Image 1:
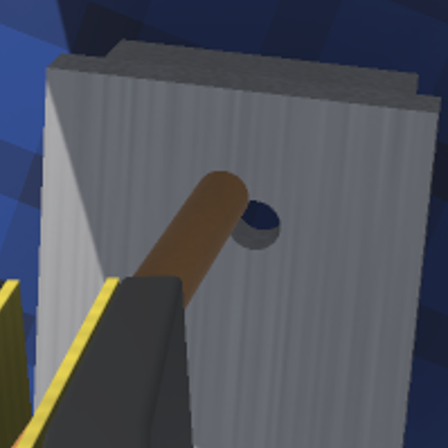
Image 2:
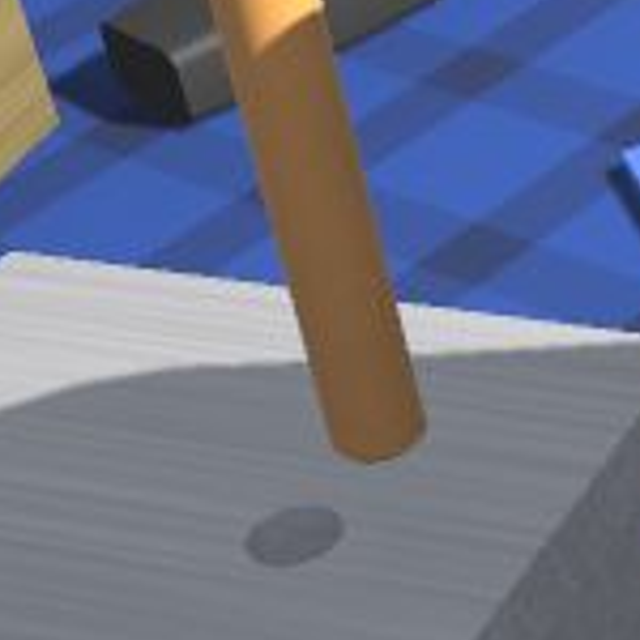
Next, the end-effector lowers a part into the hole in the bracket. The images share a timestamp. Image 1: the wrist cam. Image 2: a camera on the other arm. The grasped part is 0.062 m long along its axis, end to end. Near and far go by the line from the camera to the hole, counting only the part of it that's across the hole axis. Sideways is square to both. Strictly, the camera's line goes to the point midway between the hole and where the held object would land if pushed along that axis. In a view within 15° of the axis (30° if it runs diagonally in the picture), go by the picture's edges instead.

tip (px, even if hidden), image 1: (224, 193)
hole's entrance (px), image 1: (254, 225)
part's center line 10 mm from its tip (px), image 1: (198, 232)
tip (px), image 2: (381, 441)
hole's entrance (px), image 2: (294, 535)
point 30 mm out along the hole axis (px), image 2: (166, 125)
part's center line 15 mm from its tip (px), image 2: (325, 228)
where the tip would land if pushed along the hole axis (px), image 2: (404, 524)
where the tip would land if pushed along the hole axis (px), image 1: (235, 170)

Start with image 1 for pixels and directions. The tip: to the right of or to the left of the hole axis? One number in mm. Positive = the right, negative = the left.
-5

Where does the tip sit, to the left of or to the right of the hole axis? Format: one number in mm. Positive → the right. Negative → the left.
-5

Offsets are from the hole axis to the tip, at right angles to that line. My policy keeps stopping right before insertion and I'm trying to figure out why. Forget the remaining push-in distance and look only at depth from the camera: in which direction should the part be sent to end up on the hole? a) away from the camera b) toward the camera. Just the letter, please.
a

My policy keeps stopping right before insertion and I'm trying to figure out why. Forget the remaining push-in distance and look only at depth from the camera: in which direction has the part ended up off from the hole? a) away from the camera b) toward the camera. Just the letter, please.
b

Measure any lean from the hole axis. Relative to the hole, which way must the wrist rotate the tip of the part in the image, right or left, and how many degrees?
Left, 2.8 degrees

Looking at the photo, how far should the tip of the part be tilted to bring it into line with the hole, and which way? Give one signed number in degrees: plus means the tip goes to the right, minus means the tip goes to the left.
-2.8°

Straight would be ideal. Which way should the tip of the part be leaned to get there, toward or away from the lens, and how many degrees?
Away from the lens, 2.8°

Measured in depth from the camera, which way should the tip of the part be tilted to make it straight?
Away from the camera

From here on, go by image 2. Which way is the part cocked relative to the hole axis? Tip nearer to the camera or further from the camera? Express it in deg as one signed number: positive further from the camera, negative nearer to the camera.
-3.8

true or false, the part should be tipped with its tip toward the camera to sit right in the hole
false

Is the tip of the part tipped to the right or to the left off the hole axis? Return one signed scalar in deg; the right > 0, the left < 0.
-1.0
